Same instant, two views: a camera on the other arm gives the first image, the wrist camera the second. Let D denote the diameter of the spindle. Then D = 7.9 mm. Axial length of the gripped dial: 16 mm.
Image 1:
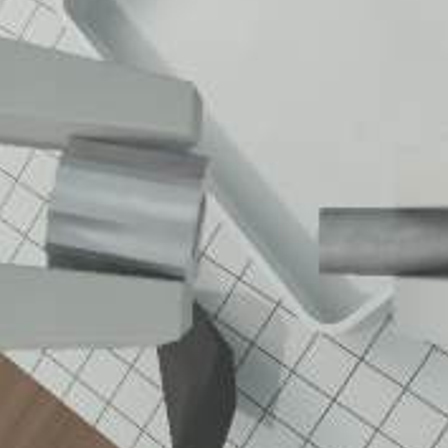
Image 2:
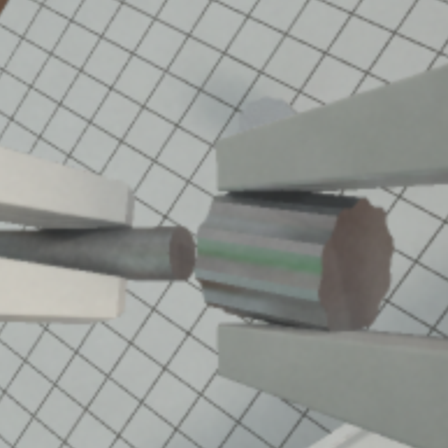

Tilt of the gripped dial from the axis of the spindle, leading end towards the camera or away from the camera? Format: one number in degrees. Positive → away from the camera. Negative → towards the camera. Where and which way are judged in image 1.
+5.7

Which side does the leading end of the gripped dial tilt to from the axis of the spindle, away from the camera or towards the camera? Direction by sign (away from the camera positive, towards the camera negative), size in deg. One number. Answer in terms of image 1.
+5.7

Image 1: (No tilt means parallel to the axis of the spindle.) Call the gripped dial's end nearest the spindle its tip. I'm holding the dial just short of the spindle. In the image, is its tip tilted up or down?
Down

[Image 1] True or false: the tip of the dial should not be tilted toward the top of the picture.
False

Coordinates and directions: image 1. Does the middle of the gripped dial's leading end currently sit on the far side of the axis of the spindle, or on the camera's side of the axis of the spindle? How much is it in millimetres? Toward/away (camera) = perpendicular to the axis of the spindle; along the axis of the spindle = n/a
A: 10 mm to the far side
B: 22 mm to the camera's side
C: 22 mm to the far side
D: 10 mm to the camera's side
D

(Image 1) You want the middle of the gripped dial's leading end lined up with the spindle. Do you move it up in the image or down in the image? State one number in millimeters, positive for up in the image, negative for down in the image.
-2
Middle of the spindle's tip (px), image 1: (320, 241)
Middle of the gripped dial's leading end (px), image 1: (198, 226)
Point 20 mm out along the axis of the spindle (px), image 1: (152, 238)
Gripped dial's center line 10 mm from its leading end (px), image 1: (112, 210)
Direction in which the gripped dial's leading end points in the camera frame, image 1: [0.94, 0.17, -0.28]
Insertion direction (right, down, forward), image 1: [0.93, 0.00, -0.37]
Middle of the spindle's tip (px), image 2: (182, 253)
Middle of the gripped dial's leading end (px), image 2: (233, 249)
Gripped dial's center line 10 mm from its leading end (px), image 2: (308, 261)
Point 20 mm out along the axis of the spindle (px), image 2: (327, 253)
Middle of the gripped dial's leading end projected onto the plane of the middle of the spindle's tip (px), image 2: (144, 249)
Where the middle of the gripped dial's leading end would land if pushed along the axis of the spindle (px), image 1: (313, 227)
